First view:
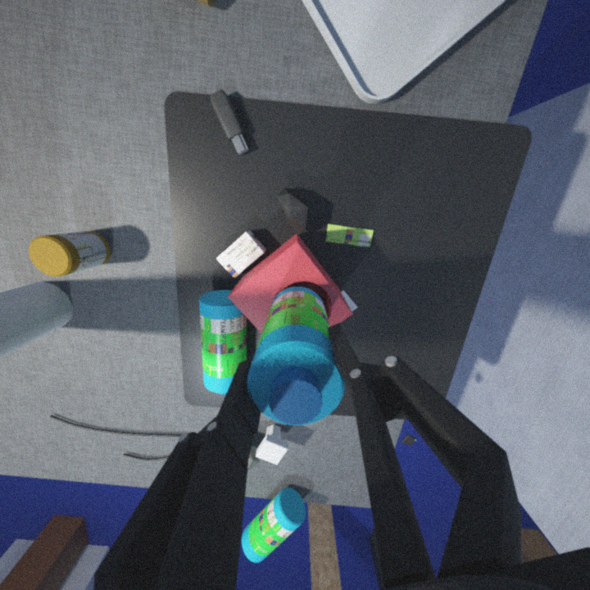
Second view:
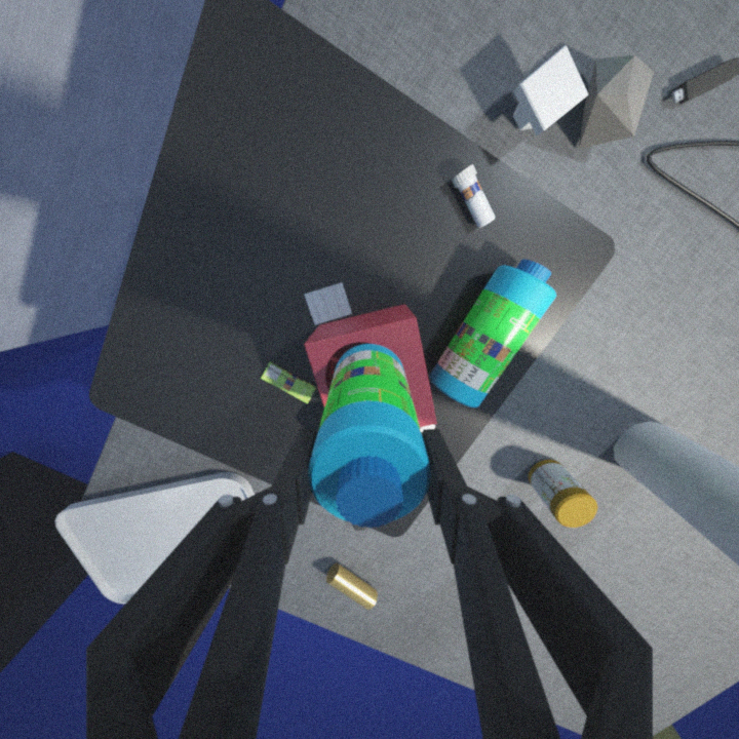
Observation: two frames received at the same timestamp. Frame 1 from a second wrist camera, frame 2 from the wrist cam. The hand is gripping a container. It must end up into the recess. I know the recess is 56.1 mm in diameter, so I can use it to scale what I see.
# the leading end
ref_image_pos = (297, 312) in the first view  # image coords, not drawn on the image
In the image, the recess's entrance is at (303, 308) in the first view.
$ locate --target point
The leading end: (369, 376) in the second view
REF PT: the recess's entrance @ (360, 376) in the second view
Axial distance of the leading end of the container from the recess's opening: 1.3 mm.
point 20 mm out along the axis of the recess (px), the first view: (304, 316)
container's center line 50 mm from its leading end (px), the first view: (297, 334)
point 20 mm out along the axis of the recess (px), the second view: (360, 386)
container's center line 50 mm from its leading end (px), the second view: (369, 406)
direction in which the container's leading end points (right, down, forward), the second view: [0.00, -0.36, 0.93]
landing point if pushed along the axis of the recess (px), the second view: (369, 375)
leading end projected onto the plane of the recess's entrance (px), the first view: (297, 311)
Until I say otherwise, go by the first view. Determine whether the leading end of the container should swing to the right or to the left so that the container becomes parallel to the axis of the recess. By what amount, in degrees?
left, 1°
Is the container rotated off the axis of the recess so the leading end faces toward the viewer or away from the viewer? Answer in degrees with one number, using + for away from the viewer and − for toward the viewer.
3
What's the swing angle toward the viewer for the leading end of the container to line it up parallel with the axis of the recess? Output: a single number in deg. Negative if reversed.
3
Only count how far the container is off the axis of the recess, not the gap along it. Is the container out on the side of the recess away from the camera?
Yes
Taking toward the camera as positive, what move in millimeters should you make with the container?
3 mm
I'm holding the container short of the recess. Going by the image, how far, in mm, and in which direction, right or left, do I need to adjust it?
6 mm, right
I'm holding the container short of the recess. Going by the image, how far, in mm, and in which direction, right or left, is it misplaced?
6 mm, left
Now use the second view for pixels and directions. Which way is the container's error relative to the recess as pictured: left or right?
Right
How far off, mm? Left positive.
-7 mm
